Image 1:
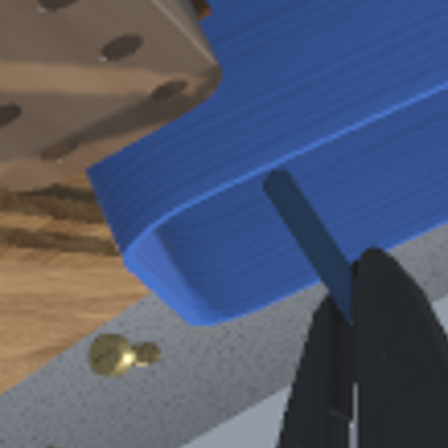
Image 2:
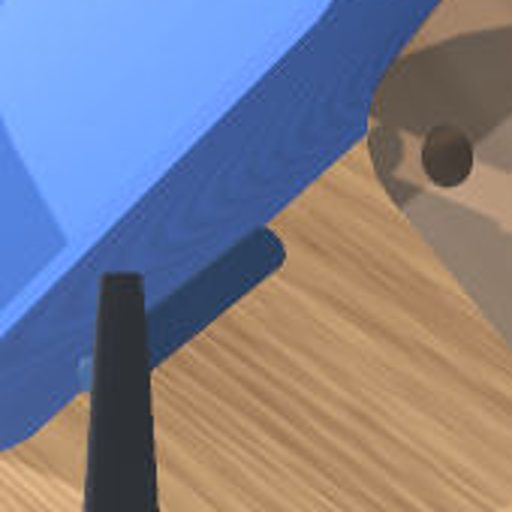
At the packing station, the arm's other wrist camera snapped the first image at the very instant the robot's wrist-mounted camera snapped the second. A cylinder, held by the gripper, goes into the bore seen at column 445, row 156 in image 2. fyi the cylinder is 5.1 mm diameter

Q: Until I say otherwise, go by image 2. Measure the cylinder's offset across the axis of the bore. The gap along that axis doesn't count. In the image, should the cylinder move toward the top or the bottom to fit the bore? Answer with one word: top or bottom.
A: top
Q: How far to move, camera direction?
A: 8 mm toward the camera.
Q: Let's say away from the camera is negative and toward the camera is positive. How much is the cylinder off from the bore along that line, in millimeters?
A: -8 mm
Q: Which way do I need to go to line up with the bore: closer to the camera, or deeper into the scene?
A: Closer to the camera.
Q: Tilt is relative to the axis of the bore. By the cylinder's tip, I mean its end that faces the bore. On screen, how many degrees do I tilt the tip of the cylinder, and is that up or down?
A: 17°, down
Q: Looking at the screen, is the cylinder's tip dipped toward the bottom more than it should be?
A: No
